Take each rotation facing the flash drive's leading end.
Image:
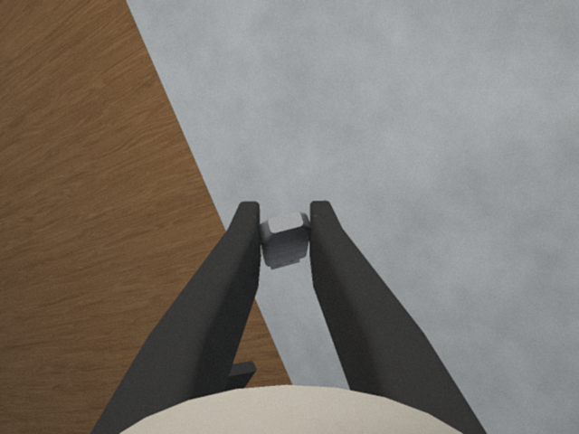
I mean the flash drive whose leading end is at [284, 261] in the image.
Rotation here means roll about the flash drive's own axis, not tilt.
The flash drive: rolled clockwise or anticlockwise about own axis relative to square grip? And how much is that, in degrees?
Clockwise, 15 degrees

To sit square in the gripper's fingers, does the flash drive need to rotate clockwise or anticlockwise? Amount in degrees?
Anticlockwise, 15 degrees

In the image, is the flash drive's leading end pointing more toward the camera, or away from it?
Away
